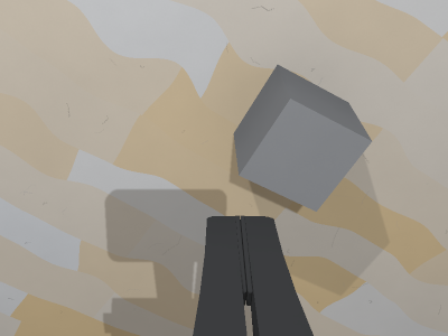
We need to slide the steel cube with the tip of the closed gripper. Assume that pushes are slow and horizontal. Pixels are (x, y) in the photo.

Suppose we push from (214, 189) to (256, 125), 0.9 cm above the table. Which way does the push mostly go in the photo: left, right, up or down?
up

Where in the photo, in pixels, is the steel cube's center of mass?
(296, 137)

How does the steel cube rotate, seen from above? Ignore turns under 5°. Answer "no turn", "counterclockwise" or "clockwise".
clockwise
